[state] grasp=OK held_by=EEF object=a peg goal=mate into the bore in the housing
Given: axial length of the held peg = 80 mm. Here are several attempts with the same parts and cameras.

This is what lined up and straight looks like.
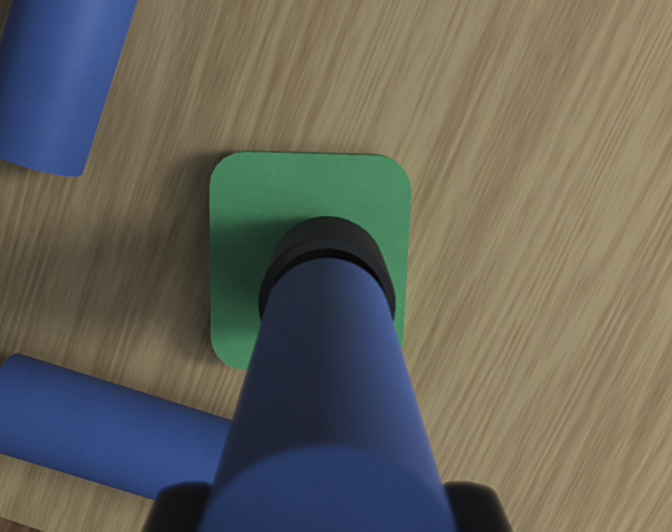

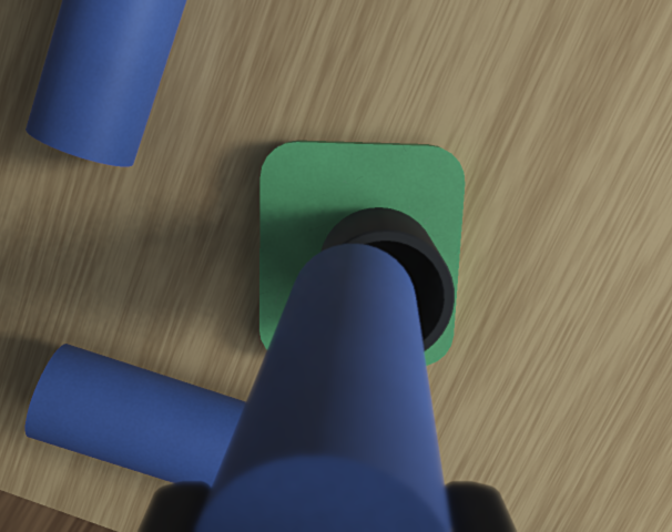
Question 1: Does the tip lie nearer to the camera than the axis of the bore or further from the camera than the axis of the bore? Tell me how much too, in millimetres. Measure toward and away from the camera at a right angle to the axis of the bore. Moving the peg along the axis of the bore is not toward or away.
Nearer, 2.1 mm

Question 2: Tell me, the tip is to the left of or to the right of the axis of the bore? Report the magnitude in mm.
Left, 6.7 mm

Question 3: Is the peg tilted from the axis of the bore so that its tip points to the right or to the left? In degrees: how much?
Right, 3.2 degrees

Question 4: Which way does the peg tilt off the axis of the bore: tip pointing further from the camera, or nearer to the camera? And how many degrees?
Nearer, 1.5 degrees

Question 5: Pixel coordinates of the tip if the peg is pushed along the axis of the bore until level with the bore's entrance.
(352, 293)

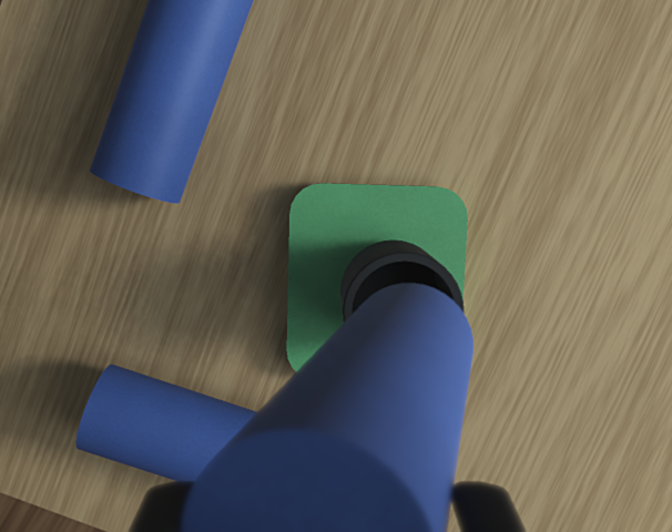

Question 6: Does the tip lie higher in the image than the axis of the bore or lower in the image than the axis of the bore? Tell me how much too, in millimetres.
Lower, 0.2 mm

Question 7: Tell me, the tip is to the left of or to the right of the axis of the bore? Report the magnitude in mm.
Left, 2.1 mm

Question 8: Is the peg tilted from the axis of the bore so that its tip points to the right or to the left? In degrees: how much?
Right, 13.7 degrees

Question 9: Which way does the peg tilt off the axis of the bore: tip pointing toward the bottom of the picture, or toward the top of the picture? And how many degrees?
Up, 0.9 degrees

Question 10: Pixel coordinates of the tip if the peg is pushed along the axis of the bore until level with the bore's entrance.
(395, 313)
